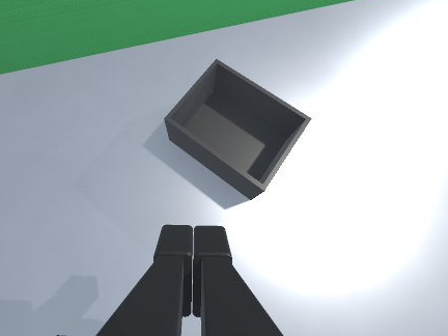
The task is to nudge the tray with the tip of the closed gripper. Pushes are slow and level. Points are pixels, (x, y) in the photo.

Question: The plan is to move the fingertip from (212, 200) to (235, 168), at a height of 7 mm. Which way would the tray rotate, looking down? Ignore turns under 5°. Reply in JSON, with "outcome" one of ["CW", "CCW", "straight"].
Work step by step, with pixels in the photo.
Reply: In the photo, it goes mostly up.
The center of mass is at (233, 132). Projected to the push's height, it's at (230, 137).
The push's line passes right of the center of mass.
Pushing up, right of the center of mass, turns it counterclockwise.
Answer: {"outcome": "CCW"}
